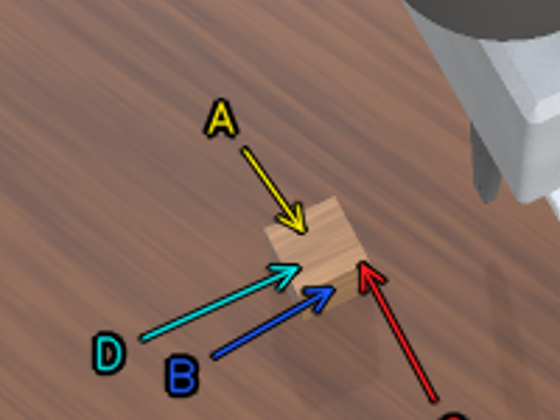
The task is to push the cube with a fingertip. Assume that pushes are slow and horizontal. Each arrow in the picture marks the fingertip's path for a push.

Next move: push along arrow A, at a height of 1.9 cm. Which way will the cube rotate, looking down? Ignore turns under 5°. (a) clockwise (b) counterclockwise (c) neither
c
